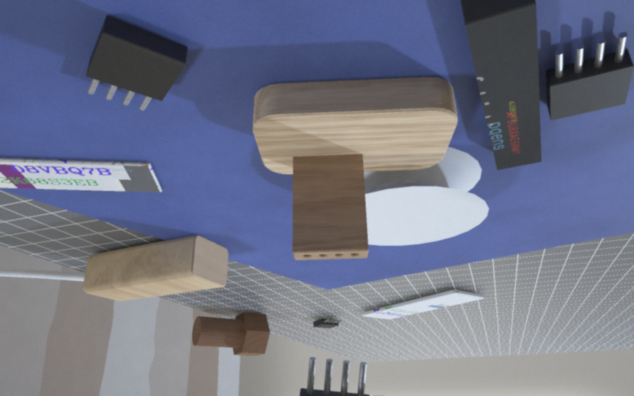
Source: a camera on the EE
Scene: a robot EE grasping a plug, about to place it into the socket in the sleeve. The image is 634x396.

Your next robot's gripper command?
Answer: Tilt the plug's back end 7 degrees right and 29 degrees toward the camera, pivoting on its tip. Move the plug 1.3 mm left and 3.2 mm toward the camera. Then push it straight in.
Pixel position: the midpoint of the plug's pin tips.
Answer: [338, 360]
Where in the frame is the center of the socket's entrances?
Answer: [330, 255]
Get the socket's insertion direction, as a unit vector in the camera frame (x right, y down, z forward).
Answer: [-0.02, -0.91, 0.41]
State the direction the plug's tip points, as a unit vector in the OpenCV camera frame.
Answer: [0.08, -0.99, -0.08]
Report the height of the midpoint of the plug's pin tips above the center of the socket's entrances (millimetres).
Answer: 31.8 mm
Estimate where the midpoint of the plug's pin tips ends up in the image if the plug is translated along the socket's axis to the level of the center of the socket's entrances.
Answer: [334, 258]
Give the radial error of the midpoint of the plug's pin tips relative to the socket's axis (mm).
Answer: 3.4 mm
